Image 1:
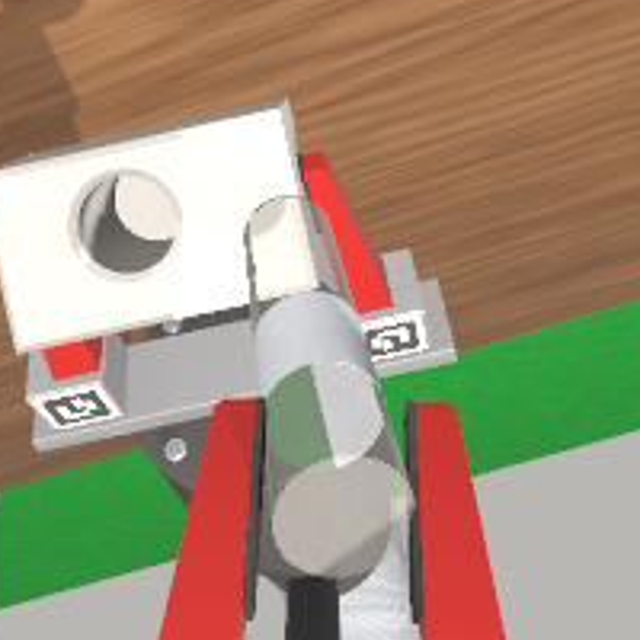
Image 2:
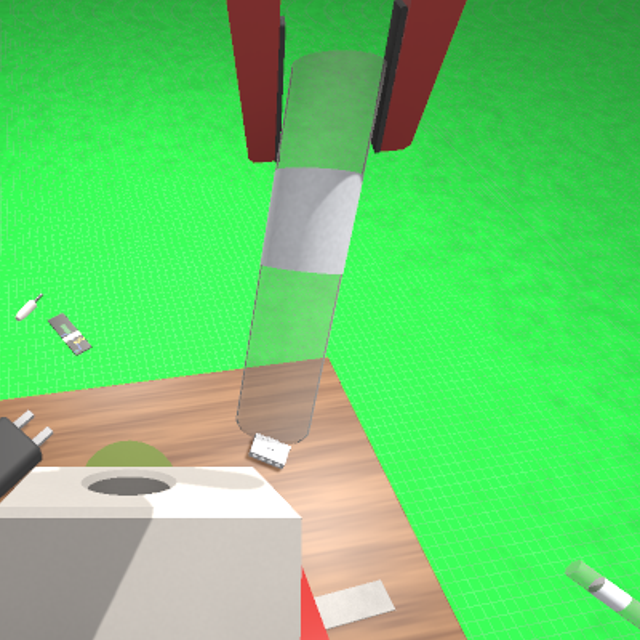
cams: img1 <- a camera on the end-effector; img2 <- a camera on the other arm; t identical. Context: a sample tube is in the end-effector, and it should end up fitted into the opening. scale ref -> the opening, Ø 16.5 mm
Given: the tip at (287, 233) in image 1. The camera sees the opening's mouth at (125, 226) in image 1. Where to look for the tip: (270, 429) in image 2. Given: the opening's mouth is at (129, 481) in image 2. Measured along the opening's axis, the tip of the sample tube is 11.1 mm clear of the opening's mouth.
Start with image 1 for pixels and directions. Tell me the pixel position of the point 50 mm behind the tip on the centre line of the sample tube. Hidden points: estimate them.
(329, 446)
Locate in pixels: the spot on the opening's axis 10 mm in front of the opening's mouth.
(110, 238)
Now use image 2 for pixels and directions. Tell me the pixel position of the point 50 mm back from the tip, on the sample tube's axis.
(324, 139)
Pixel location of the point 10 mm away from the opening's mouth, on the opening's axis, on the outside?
(129, 431)
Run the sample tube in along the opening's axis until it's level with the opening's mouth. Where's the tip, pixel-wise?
(270, 487)
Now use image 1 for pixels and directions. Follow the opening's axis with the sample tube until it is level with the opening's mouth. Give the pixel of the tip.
(290, 219)
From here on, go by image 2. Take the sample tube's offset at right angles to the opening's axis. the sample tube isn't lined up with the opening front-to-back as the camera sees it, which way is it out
forward, toward the camera
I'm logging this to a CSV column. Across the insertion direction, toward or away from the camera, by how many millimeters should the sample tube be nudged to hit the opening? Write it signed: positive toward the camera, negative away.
-1.7
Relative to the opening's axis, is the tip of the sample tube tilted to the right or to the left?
Left
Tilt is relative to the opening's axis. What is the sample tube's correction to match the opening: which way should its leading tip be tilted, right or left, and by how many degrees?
Right, 7 degrees
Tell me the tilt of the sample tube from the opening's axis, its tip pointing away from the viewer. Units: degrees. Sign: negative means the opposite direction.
15
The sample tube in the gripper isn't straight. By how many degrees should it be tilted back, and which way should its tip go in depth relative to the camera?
15°, tip toward the camera
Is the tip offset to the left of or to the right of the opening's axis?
Right
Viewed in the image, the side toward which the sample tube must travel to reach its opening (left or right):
Left
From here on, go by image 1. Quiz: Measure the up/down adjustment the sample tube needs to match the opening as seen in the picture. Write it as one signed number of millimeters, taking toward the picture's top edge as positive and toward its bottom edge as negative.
-1.1 mm
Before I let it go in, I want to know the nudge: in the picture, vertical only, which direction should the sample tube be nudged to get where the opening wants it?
Down
